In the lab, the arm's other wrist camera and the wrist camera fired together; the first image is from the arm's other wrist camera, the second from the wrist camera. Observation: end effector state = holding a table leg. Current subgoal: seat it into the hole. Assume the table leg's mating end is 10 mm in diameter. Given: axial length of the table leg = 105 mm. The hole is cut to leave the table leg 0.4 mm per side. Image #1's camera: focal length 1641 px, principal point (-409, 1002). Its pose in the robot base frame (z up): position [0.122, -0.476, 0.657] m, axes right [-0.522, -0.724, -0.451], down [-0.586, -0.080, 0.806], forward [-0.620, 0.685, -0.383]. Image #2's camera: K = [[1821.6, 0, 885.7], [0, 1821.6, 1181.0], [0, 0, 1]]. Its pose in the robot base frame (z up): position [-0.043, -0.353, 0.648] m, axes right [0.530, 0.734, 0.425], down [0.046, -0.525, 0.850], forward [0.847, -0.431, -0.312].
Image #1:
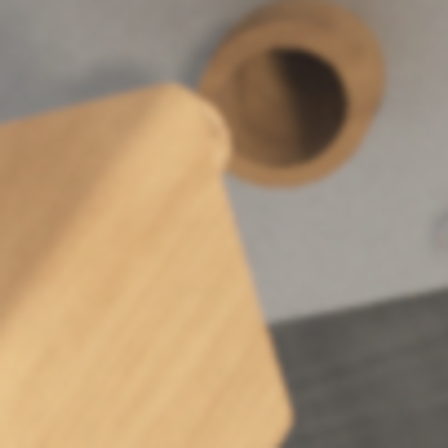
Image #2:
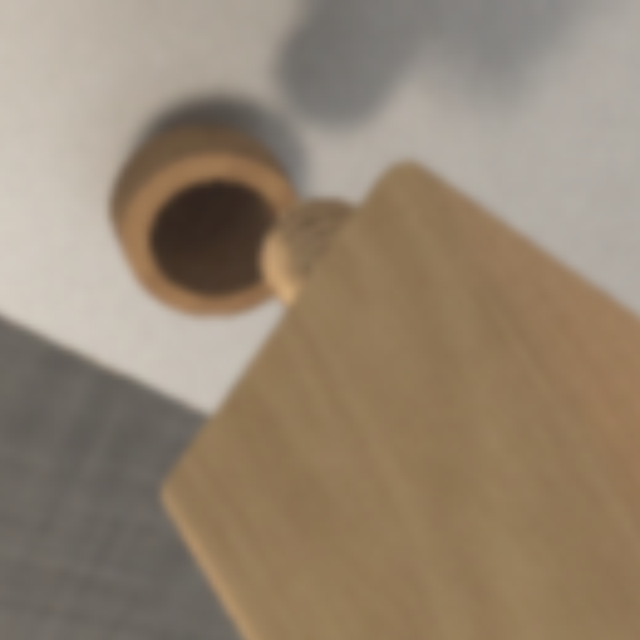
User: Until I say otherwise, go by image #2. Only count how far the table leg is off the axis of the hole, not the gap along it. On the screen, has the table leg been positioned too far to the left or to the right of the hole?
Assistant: It has been positioned too far to the right.
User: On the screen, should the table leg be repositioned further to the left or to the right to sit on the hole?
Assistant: It should be repositioned further to the left.
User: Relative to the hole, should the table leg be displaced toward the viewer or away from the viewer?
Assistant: Away from the viewer
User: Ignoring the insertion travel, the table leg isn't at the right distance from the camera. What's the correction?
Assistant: Move it farther from the camera.
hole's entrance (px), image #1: (281, 109)
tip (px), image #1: (175, 142)
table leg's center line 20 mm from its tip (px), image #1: (72, 292)
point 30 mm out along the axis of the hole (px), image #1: (171, 336)
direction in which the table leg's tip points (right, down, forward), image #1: [0.54, -0.78, 0.32]
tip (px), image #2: (320, 252)
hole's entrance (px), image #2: (217, 240)
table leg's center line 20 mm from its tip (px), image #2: (427, 414)
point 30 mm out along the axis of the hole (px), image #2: (340, 513)
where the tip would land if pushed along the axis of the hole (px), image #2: (294, 198)
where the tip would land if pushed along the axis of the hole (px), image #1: (198, 99)
